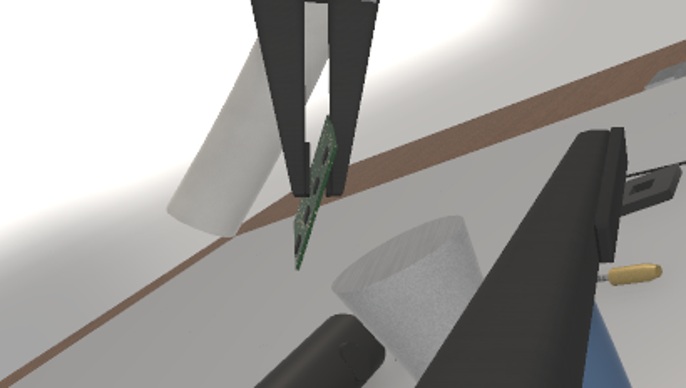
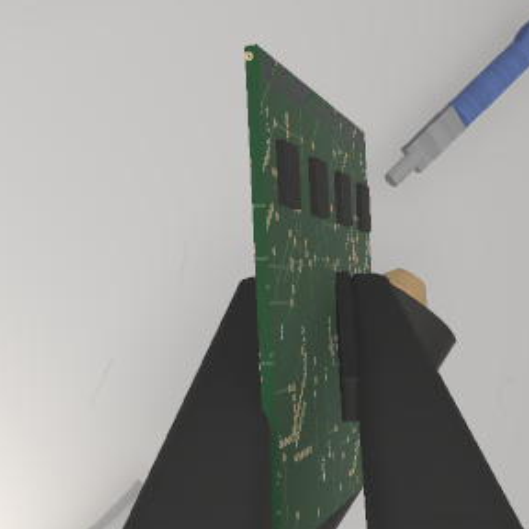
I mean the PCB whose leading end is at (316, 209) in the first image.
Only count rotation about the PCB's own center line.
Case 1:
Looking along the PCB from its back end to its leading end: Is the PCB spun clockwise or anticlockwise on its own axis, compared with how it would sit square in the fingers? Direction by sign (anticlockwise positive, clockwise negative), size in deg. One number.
+15
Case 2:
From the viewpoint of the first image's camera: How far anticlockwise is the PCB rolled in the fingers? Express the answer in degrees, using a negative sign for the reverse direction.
-15
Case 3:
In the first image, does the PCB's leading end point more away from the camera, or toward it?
toward
